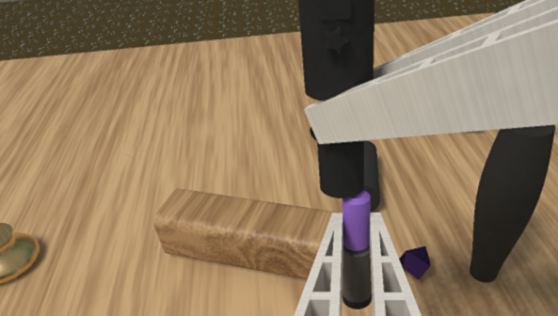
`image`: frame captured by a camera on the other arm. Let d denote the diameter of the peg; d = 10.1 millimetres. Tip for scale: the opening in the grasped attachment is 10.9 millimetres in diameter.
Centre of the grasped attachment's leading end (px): (341, 186)
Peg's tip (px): (356, 193)
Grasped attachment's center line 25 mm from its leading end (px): (339, 121)
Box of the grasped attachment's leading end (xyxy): [319, 175, 364, 198]
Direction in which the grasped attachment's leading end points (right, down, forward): [0.05, 0.82, 0.57]
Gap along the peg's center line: 1.1 mm
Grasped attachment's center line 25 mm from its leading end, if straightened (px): (339, 121)
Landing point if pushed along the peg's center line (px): (342, 189)
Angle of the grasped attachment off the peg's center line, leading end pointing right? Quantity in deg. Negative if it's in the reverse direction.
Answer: 0
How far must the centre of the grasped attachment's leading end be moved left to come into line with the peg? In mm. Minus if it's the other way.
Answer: -4.9
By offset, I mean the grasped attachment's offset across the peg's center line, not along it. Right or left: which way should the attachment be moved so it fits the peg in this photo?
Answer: right
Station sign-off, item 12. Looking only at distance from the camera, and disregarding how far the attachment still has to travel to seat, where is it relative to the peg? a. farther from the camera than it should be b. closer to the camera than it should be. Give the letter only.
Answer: a
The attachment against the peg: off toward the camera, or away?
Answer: away
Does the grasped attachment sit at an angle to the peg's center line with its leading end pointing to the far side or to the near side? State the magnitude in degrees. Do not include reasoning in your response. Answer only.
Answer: 0°
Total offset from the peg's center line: 5.7 mm
